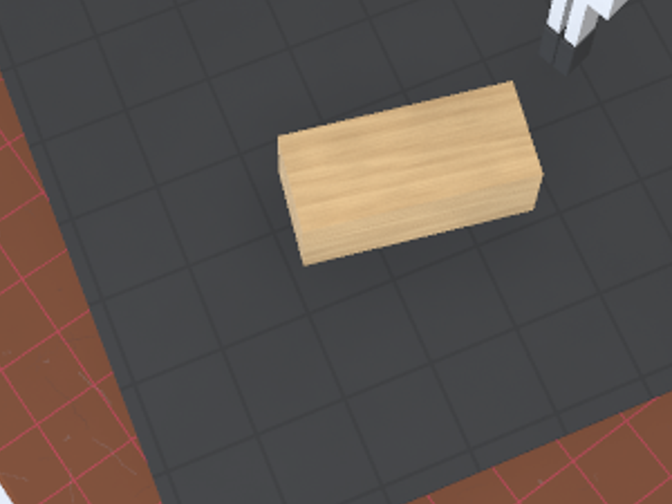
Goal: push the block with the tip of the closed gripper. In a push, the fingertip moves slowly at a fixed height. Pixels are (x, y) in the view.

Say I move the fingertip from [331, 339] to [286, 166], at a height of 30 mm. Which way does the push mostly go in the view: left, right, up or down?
up

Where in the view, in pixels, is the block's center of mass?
[407, 173]

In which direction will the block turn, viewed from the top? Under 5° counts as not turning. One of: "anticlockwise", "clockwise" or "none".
clockwise
